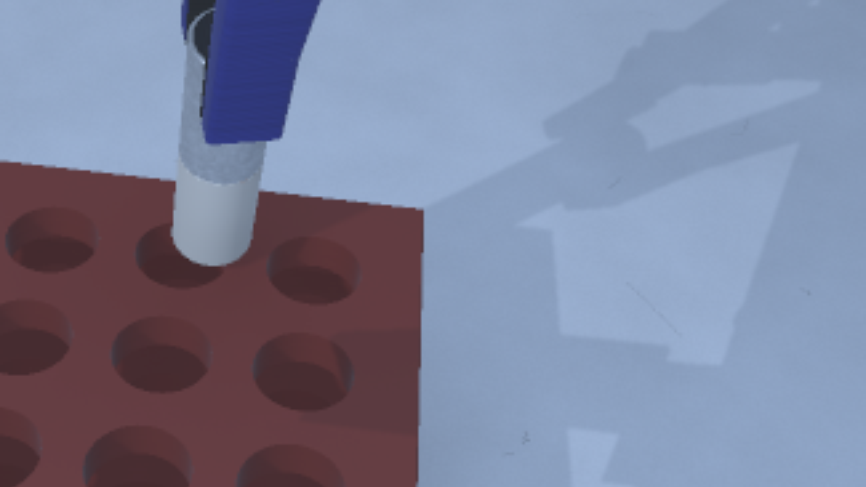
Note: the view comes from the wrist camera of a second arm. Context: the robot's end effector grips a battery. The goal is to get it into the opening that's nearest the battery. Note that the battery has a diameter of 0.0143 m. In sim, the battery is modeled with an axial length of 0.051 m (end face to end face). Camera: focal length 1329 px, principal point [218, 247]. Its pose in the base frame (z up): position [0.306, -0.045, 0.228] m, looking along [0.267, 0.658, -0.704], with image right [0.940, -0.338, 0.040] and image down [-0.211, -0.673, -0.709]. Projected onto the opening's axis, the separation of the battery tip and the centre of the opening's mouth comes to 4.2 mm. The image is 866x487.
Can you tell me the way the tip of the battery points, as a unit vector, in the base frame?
[0.02, 0.16, -0.99]
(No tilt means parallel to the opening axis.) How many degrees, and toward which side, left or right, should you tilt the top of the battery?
2 degrees, left
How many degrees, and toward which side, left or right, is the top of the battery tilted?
2 degrees, right
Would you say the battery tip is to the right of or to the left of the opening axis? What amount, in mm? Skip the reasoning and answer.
right, 5.2 mm
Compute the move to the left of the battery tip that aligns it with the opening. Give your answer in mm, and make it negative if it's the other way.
5.2
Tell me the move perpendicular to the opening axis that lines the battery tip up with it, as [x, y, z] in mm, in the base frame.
[-5.2, 0.8, 0.0]
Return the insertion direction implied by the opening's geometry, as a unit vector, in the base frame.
[0.00, 0.00, -1.00]
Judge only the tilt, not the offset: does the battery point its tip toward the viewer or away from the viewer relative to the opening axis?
away
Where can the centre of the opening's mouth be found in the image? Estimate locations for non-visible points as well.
[182, 254]
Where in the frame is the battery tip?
[211, 234]
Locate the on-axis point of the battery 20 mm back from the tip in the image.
[220, 164]
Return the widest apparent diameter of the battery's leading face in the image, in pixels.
79 px
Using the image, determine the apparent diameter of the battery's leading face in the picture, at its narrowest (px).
63 px
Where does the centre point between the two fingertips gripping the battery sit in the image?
[230, 77]
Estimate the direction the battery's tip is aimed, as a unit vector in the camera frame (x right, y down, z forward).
[-0.08, 0.58, 0.81]
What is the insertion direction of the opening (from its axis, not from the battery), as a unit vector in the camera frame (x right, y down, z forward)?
[-0.04, 0.71, 0.70]
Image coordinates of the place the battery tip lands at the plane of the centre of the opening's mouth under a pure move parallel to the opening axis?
[210, 250]
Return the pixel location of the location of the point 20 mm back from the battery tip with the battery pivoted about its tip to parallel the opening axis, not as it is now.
[215, 150]
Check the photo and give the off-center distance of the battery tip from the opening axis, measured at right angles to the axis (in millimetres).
5.3 mm
